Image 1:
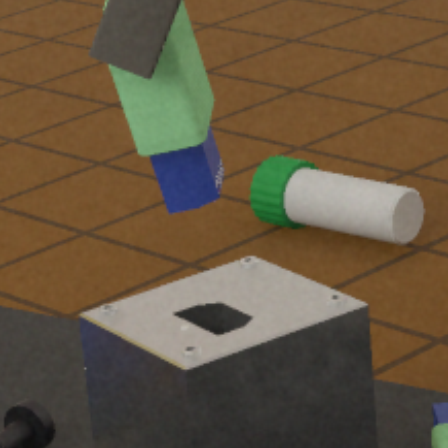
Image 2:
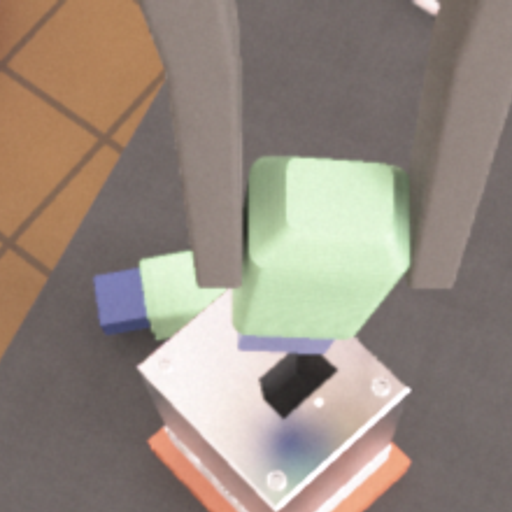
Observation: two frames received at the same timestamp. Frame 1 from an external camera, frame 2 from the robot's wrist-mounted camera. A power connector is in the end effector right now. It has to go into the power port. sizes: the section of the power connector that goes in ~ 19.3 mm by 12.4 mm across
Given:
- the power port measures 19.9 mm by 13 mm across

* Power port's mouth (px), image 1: (215, 317)
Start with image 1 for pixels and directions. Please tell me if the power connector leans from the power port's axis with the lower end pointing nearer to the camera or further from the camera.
Further
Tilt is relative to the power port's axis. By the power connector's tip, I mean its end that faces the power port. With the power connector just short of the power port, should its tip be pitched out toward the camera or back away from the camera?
Out toward the camera
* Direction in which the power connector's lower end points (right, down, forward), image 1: [0.32, 0.84, 0.43]
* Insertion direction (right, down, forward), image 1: [0.12, 0.94, 0.33]
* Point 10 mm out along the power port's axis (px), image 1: (212, 279)
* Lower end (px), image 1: (197, 189)
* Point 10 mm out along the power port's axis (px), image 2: (294, 361)
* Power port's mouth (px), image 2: (294, 378)
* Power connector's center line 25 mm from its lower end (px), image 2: (301, 280)
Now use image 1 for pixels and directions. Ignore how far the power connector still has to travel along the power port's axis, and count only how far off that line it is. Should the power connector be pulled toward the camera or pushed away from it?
pulled
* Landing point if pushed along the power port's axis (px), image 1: (209, 313)
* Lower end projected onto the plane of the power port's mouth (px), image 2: (283, 385)
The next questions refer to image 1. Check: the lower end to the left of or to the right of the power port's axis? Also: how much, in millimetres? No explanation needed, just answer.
1.5 mm left
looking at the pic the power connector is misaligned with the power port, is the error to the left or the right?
to the left
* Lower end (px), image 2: (281, 324)
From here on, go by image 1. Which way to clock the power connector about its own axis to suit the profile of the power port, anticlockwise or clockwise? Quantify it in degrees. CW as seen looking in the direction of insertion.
43° anticlockwise
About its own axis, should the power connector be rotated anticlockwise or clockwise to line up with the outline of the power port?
Anticlockwise
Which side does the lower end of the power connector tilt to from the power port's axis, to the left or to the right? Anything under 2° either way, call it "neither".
Right
